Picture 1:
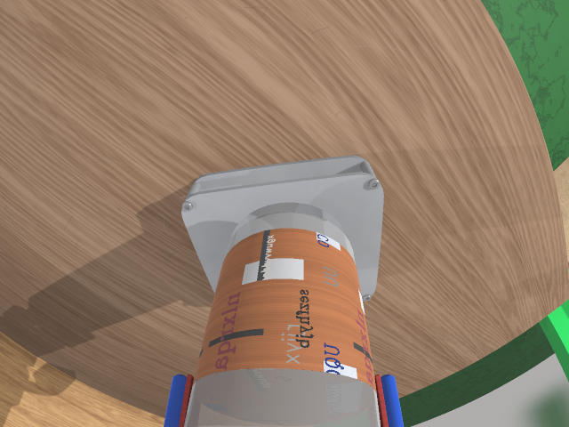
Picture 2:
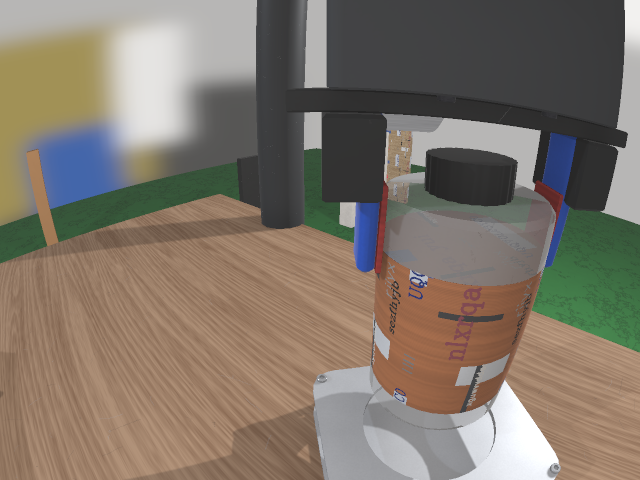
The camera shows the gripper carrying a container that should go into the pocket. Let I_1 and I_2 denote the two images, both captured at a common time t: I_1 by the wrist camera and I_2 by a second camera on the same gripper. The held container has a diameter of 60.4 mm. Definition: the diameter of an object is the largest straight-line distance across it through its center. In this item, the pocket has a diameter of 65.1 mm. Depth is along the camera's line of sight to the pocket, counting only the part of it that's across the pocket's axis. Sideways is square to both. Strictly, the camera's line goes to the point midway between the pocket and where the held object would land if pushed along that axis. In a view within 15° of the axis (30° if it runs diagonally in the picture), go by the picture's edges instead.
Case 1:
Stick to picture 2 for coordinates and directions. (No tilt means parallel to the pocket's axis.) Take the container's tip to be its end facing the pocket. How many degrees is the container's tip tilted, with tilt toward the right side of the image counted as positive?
2°
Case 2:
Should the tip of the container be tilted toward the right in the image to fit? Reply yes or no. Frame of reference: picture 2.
no
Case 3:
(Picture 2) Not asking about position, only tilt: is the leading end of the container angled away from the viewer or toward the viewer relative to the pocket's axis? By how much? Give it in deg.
away, 1 degree
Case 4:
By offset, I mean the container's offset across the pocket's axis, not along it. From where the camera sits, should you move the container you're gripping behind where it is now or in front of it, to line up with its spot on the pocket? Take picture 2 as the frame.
In front
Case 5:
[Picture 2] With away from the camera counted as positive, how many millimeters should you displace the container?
-9.8 mm
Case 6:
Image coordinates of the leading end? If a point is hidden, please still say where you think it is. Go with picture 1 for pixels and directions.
(289, 261)
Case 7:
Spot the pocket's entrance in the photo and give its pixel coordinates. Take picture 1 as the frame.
(288, 252)
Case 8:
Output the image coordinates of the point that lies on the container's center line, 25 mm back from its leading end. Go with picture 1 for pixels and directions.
(288, 302)
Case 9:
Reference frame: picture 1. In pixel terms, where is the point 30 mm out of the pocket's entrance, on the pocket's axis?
(289, 294)
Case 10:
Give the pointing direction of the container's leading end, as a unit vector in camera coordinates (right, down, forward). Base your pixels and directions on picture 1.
[0.04, -0.58, 0.82]
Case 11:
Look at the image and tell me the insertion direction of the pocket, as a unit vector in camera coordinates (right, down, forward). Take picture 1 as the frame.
[0.00, -0.57, 0.82]
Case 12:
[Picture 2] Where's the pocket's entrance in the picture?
(431, 421)
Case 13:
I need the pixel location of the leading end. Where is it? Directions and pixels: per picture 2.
(434, 378)
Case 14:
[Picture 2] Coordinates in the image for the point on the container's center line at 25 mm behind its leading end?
(444, 338)
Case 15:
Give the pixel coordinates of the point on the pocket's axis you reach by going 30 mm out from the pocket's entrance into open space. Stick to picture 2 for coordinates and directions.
(447, 379)
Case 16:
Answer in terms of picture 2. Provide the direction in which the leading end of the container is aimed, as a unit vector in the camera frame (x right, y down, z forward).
[0.04, 0.91, 0.41]
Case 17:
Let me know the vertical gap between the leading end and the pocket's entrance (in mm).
18.5 mm
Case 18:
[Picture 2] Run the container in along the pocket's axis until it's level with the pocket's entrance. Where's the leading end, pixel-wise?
(426, 403)
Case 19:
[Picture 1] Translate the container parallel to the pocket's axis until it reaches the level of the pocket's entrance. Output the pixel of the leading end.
(289, 236)
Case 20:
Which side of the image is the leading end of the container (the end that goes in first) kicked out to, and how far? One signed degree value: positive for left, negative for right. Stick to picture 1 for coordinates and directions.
-2°
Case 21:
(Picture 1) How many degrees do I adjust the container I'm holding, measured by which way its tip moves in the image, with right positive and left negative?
-2°
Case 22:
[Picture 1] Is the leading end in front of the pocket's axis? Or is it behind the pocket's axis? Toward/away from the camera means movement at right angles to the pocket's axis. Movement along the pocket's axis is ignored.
in front
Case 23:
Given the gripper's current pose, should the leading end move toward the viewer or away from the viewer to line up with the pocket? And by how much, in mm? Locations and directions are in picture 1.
away, 11.2 mm
